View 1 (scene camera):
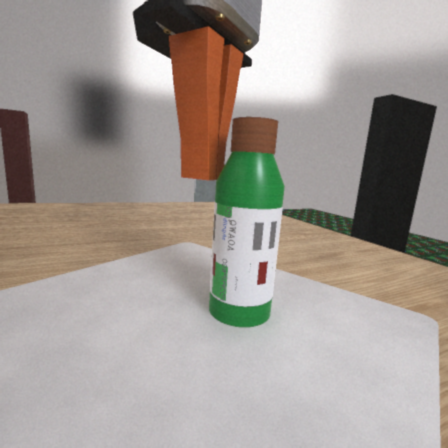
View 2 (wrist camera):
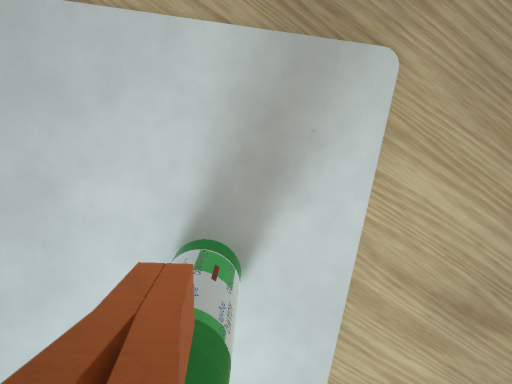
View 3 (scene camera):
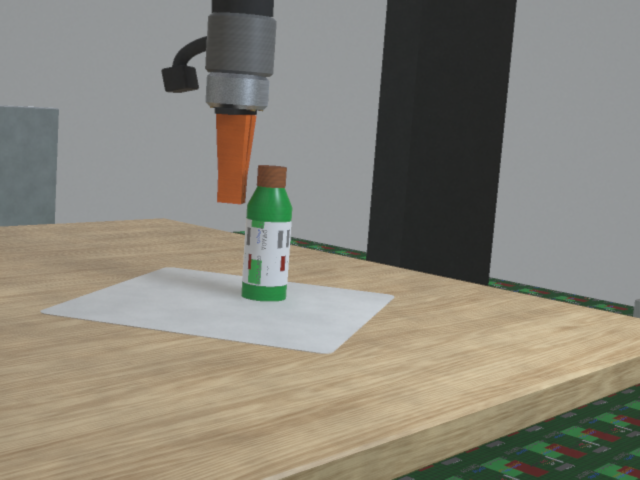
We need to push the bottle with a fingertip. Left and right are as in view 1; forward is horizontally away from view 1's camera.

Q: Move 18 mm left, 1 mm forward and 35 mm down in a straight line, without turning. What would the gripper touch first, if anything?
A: Nothing
